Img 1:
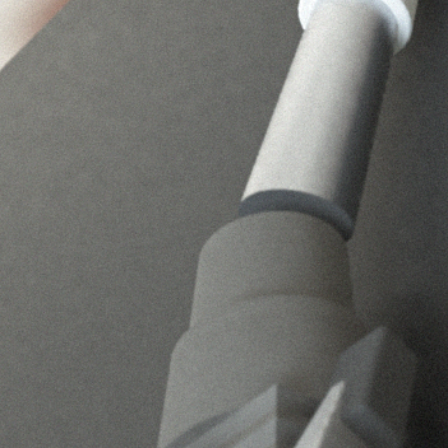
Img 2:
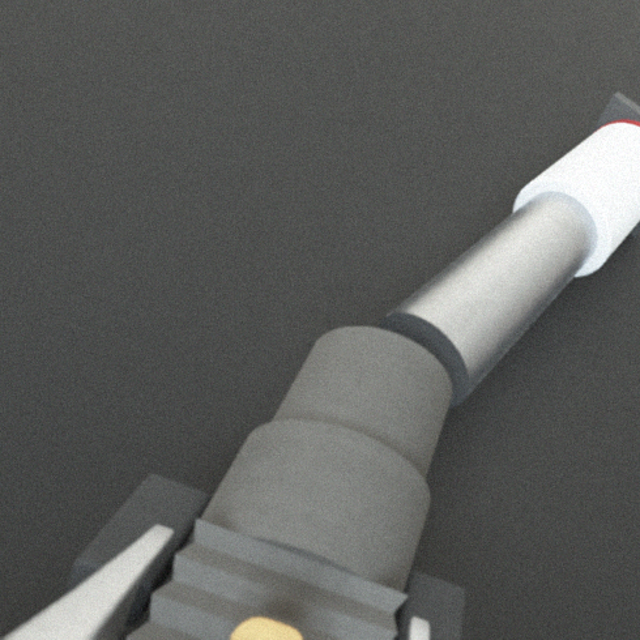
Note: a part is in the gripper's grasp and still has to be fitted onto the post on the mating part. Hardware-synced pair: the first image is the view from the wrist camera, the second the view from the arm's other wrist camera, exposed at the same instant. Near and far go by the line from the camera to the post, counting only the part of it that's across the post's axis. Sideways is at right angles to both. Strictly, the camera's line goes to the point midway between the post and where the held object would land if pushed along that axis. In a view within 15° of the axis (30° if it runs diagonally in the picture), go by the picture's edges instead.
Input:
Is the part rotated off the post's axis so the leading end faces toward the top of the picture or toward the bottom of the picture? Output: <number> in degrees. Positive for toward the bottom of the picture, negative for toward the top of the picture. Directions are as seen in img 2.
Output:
-20

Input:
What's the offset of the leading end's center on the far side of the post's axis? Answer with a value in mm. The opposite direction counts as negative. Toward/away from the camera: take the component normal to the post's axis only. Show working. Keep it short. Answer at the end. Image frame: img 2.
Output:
Img 2: leading end at (382, 375), post at (421, 361)
Img 1: leading end at (275, 261), post at (297, 221)
Let g be the gap along the axis, d the offset away from img 2's camera, and s the offset downward in img 2
s ≈ -3.2 mm
In img 2 it looks 6.9 mm out along the axis: 0.81 g + 0.58 d + 0.01 s = 6.9
In img 1 it looks -1.7 mm across the axis (right is positive): 0.69 d + 0.72 s = -1.7
Solving: g = 7.9 mm, d = 0.9 mm
Answer: 0.9

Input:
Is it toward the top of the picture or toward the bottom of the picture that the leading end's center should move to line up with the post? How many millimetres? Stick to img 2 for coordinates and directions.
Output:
Down, 3.2 mm

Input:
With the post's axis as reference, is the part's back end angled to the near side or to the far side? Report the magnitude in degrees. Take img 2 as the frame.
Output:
Near side, 4°
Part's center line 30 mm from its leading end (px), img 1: (274, 404)
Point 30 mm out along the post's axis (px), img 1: (252, 373)
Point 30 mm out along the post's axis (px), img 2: (309, 468)
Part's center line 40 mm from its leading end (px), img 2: (285, 597)
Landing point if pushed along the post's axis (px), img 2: (408, 351)
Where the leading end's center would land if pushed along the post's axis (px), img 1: (286, 226)
